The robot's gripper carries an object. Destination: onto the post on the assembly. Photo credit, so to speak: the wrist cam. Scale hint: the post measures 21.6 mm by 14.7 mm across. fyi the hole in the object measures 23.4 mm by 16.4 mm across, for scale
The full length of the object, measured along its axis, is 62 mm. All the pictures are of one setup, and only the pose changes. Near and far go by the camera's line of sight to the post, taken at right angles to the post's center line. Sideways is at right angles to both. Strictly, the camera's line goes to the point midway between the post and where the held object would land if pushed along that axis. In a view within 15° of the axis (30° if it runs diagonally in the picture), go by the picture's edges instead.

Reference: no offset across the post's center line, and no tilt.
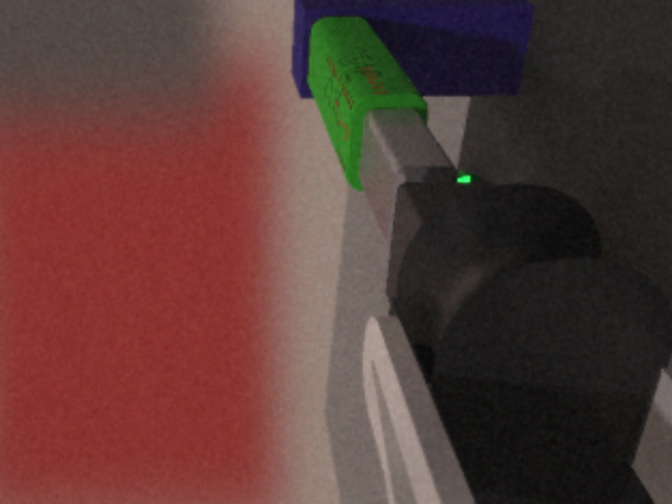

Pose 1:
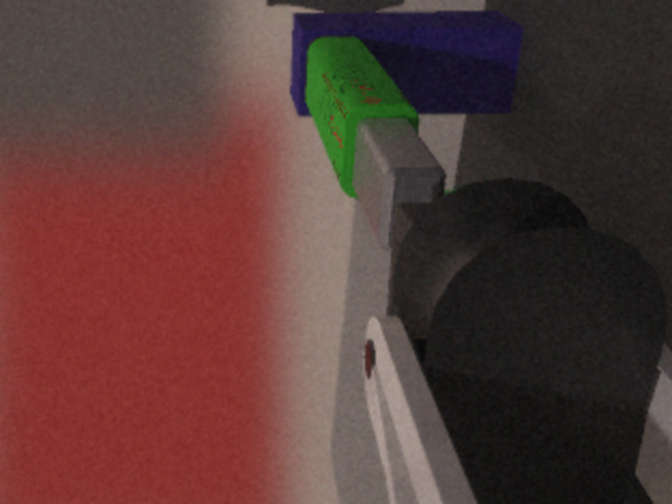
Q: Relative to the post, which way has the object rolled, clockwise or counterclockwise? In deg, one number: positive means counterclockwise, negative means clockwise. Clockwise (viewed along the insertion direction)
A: 0

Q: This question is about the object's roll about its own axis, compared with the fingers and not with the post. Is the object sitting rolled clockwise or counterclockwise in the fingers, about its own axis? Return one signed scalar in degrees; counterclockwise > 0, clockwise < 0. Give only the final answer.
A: 0

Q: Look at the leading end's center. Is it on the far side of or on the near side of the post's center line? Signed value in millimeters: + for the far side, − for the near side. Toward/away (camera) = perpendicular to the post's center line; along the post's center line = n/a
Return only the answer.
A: +3.1

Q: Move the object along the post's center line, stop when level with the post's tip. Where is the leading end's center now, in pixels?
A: (416, 224)

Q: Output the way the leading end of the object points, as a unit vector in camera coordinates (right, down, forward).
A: [0.02, -0.38, 0.92]

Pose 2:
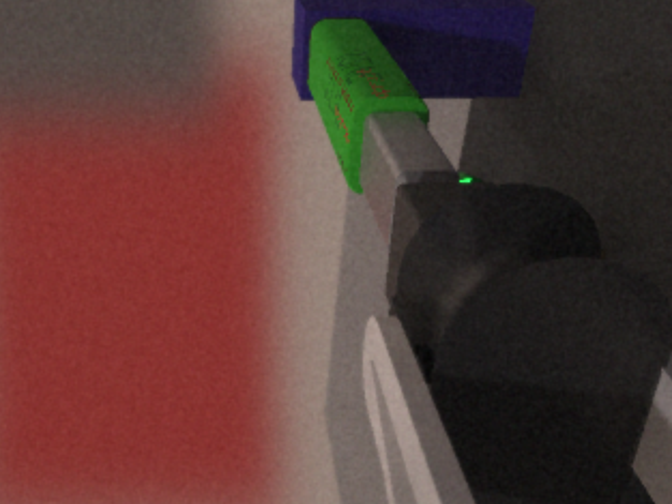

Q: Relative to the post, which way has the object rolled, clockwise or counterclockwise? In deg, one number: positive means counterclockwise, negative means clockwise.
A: 0

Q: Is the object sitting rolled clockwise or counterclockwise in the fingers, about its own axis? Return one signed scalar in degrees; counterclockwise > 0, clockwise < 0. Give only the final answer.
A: 0

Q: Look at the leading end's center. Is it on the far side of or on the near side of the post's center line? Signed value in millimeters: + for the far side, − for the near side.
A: -0.1

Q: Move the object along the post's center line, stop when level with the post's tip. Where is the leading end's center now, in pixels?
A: (425, 217)

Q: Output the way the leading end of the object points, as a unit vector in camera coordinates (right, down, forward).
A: [0.00, -0.50, 0.86]

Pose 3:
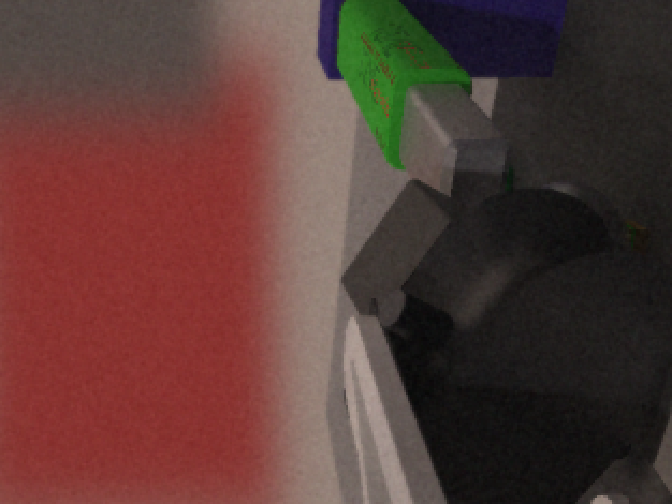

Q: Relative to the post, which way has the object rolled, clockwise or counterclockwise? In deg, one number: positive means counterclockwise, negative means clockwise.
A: -31

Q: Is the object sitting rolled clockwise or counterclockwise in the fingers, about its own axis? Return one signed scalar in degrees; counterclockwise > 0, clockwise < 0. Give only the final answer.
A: -31

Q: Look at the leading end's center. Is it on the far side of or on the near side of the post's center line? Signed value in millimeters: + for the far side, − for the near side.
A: +0.5

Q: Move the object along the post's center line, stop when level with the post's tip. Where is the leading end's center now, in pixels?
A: (403, 231)

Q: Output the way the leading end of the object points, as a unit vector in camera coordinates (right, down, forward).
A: [-0.10, -0.45, 0.89]

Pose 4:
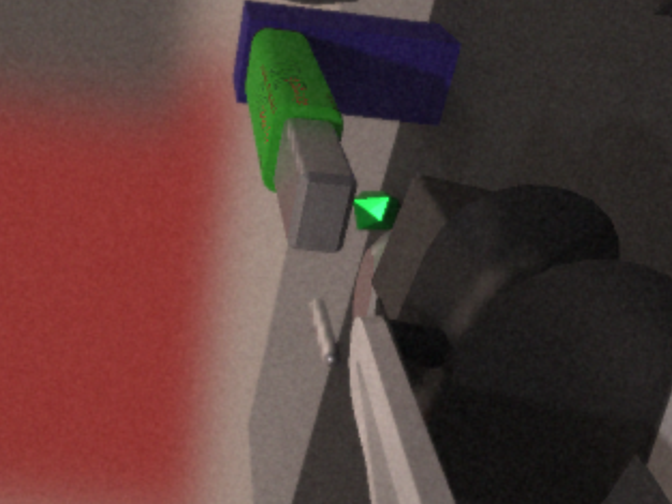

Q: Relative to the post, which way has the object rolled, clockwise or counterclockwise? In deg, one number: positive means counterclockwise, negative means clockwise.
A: -7

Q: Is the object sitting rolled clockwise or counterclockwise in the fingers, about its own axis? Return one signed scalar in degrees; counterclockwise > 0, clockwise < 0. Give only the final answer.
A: -15

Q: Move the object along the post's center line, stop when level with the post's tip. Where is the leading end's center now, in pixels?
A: (407, 188)

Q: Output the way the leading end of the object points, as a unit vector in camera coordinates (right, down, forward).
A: [-0.03, -0.51, 0.86]

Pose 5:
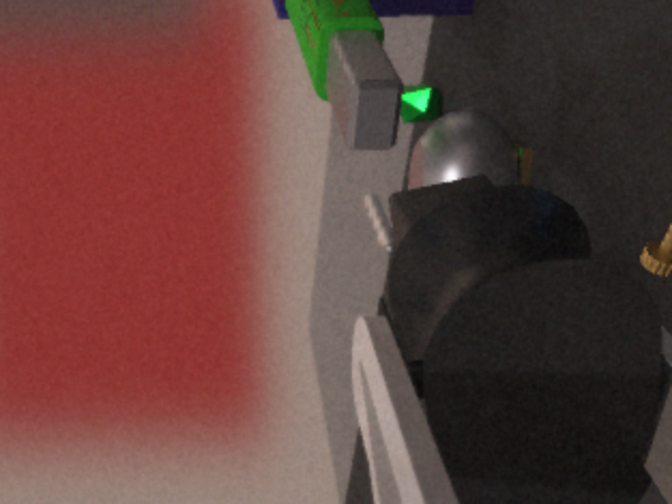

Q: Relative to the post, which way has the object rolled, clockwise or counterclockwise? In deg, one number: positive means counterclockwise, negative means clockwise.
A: +12

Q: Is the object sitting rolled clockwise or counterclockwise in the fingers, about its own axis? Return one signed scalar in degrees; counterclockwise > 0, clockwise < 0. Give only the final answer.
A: +12

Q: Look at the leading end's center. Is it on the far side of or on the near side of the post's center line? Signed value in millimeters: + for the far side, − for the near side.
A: -1.6

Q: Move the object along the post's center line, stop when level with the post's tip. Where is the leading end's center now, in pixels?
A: (380, 110)

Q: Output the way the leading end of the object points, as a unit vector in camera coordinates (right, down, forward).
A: [0.00, -0.50, 0.86]

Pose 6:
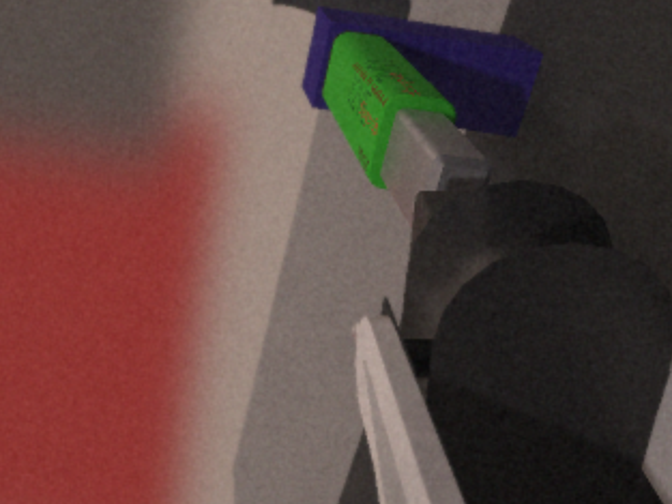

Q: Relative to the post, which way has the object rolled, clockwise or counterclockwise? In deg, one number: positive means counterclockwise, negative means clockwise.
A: +9

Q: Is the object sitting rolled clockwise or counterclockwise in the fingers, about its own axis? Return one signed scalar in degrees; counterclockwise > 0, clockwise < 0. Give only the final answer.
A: 0

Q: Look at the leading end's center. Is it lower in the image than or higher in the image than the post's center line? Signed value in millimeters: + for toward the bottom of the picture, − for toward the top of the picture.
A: +2.8

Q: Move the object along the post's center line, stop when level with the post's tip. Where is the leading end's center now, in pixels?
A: (433, 214)

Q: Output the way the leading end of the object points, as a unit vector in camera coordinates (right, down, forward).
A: [0.07, -0.45, 0.89]

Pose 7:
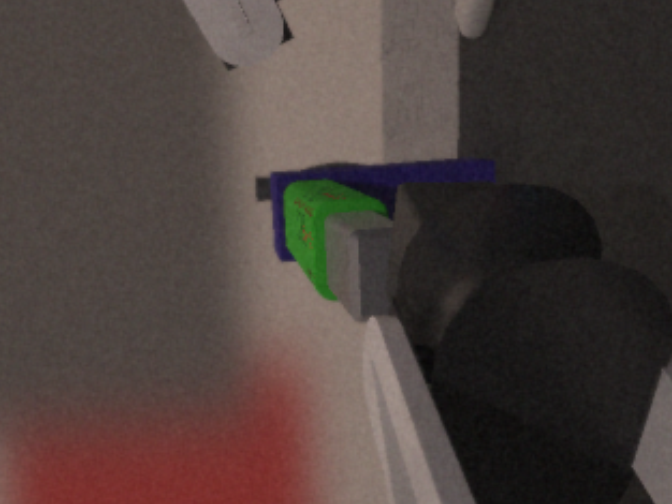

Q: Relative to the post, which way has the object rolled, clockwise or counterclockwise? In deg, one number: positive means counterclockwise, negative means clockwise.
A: -4

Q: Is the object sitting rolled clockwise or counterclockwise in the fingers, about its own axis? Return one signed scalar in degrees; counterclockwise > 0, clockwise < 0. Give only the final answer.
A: 0

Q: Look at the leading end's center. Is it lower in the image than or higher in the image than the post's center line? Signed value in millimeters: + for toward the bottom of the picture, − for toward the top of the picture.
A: -8.9

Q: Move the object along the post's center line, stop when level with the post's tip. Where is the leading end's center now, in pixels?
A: (432, 237)

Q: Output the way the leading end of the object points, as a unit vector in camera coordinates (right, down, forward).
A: [0.00, -0.50, 0.86]
